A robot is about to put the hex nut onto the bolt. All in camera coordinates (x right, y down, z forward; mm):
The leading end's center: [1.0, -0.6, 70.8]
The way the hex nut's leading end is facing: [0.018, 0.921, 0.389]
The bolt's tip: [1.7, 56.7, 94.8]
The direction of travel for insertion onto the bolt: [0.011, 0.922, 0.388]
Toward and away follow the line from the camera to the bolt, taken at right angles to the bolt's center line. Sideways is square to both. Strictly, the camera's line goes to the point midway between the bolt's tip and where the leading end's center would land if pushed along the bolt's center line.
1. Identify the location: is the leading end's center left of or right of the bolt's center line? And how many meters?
0.000 m
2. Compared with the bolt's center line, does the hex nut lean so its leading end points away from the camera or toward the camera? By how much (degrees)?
Away, 0.1°
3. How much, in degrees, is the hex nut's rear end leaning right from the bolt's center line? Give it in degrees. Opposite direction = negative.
-0.4
